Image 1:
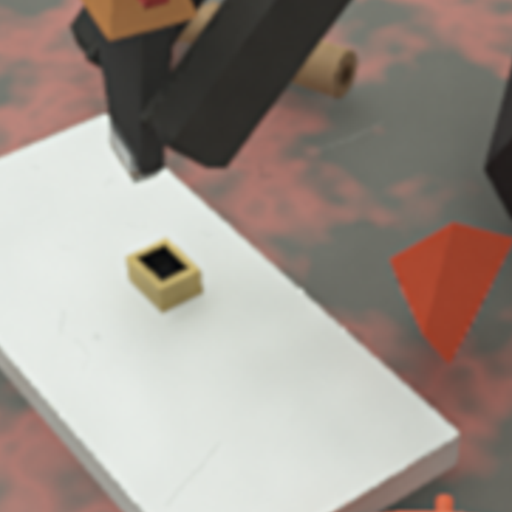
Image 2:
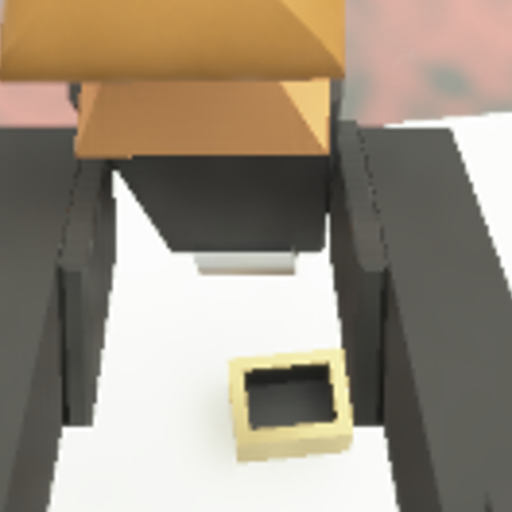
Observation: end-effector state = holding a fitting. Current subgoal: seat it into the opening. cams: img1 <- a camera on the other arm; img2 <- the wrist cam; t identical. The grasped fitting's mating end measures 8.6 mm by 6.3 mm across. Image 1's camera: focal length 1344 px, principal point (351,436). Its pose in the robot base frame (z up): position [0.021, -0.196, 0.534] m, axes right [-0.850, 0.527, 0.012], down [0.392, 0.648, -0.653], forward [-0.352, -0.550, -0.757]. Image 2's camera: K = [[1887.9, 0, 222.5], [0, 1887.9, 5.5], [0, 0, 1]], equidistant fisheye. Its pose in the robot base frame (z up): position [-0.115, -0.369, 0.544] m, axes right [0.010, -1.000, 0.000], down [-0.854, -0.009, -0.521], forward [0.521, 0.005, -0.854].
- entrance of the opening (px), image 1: (162,262)
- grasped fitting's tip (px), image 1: (138,170)
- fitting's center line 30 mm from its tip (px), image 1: (130,24)
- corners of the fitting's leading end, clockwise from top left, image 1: (120,163), (142,156), (155,177), (134,184)
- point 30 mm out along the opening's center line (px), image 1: (146,131)
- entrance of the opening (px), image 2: (290,395)
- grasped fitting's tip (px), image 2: (252,254)
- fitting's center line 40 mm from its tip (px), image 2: (197,37)
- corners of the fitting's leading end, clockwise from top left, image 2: (222,234), (284,233), (282,275), (220,275)
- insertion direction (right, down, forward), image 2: [0.00, 0.52, 0.85]
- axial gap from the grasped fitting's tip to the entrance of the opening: 26.2 mm
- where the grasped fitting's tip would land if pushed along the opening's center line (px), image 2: (248,358)
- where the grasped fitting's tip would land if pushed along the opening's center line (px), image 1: (153,283)

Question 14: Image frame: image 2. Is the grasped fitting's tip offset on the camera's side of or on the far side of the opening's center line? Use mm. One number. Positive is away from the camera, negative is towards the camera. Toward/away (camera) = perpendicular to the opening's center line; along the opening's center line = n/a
+3.8

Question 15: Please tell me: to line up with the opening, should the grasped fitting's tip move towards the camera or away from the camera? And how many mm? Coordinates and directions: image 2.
towards, 3.8 mm

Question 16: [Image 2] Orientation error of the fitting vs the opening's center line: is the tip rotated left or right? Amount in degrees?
right, 6 degrees

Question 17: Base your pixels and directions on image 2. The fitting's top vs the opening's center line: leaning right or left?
left

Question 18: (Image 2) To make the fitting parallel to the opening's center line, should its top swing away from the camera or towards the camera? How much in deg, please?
away, 2 degrees

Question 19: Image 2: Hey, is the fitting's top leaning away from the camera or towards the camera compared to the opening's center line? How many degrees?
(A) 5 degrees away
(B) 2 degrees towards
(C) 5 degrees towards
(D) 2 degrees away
B

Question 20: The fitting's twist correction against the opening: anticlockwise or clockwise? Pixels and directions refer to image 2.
The twist correction is anticlockwise.

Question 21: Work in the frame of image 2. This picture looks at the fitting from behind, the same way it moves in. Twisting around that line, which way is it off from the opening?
Clockwise.

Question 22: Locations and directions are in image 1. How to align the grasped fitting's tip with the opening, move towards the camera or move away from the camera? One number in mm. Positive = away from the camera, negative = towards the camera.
+5.4

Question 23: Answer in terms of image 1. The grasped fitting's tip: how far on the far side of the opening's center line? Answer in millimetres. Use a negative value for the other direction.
-5.4
